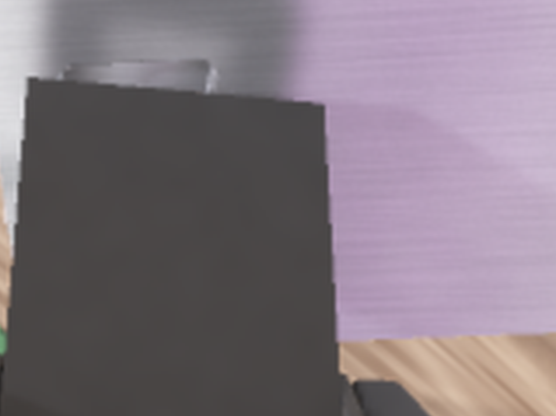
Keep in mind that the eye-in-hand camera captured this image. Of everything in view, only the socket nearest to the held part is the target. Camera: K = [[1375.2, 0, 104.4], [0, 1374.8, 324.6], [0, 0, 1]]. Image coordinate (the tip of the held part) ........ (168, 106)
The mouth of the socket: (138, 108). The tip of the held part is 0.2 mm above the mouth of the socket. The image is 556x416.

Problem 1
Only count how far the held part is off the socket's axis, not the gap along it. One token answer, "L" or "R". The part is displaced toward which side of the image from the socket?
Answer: R

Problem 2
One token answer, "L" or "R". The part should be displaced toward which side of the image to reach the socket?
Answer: L

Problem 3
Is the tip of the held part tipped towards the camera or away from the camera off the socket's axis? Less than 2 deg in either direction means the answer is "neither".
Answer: neither

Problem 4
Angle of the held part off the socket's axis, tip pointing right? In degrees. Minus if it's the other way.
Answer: +1

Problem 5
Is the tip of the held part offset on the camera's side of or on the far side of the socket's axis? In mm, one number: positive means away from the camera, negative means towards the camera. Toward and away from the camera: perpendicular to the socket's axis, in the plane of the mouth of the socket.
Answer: 0

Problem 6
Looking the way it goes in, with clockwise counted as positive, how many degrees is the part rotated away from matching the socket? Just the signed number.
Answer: +9
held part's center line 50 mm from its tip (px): (165, 350)
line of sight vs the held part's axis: 32 deg
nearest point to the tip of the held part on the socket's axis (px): (138, 109)
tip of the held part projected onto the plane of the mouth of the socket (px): (168, 105)
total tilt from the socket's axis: 1 deg
